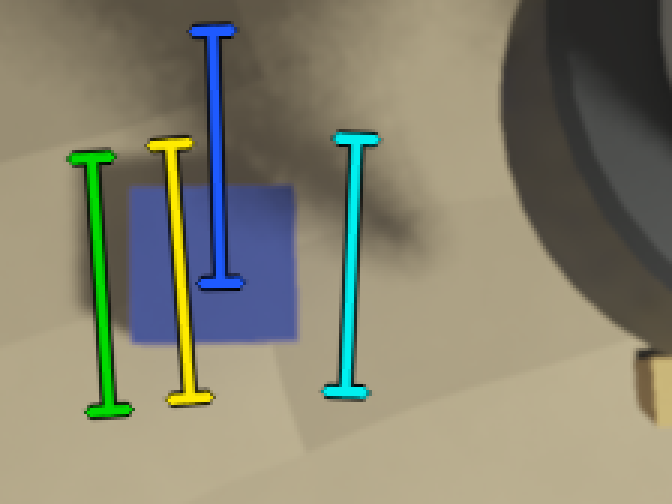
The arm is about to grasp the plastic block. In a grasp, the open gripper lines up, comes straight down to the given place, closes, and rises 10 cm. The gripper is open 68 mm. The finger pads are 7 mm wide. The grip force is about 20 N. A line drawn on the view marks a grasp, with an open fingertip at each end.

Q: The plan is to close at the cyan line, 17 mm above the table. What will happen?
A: The fingers miss it, and close on air.
